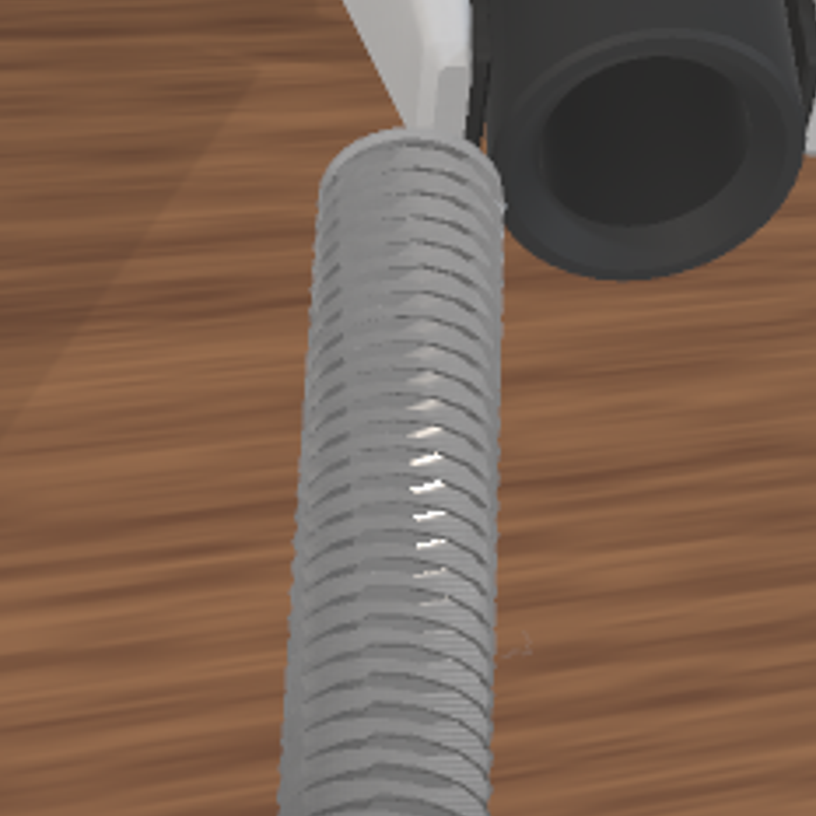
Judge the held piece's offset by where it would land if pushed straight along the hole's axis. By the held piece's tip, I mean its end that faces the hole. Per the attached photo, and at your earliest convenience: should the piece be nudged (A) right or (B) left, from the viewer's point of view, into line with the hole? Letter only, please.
A

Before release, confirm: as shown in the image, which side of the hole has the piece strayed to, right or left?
Left

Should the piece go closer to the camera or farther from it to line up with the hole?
Farther

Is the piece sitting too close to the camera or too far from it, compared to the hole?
Too close

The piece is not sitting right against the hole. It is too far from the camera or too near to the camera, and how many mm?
Too near to the camera, by 3.1 mm.

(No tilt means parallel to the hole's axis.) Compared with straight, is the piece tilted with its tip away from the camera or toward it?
It's tilted with its tip toward the camera.

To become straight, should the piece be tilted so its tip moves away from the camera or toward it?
It should be tilted so its tip moves away from the camera.

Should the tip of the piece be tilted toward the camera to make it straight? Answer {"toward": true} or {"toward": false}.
{"toward": false}

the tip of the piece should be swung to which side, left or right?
left

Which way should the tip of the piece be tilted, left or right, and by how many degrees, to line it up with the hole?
Left, 4 degrees

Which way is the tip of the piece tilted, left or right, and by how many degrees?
Right, 4 degrees
